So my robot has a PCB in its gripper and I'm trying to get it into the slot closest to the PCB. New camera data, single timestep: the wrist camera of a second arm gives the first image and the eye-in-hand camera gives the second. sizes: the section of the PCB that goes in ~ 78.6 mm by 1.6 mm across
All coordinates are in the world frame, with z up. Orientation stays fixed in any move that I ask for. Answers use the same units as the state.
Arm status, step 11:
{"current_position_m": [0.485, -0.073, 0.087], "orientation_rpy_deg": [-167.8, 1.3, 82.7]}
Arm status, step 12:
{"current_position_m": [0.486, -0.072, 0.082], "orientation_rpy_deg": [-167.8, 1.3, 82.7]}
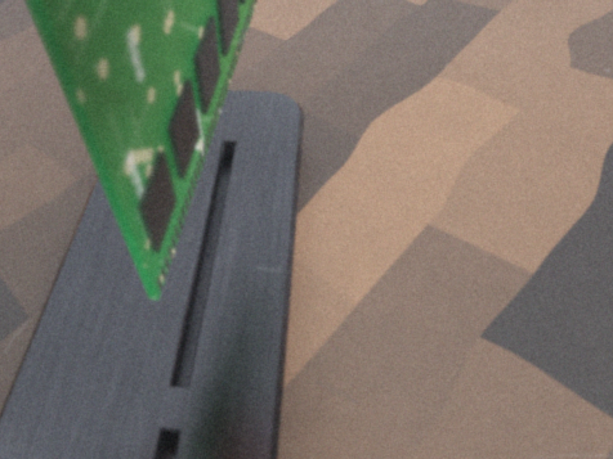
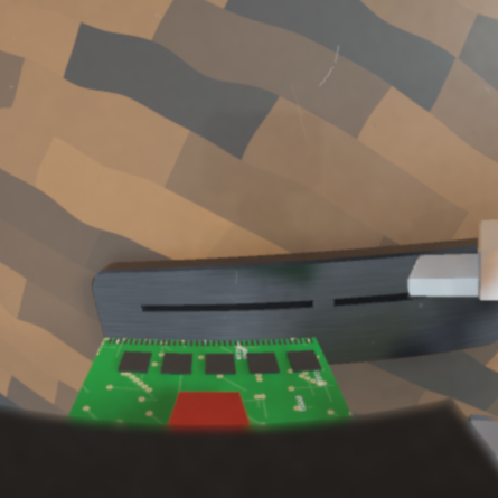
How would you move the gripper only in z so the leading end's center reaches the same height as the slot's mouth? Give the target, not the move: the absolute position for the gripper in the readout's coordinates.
[0.486, -0.072, 0.047]

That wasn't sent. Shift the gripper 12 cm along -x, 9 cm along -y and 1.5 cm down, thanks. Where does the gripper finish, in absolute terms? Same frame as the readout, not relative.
[0.366, -0.162, 0.067]
